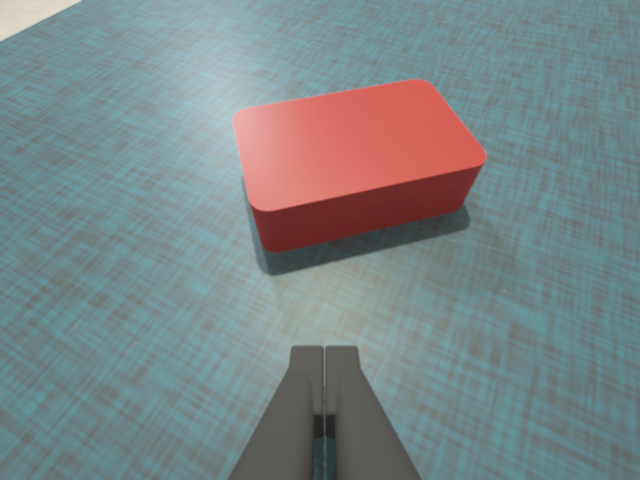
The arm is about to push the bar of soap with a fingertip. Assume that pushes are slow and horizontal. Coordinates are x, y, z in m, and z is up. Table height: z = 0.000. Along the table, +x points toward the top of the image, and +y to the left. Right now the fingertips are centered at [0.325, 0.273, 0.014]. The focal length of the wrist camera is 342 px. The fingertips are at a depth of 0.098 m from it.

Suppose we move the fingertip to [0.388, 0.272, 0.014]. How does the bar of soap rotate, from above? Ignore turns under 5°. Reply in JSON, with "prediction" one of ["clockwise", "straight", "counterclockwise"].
{"prediction": "clockwise"}
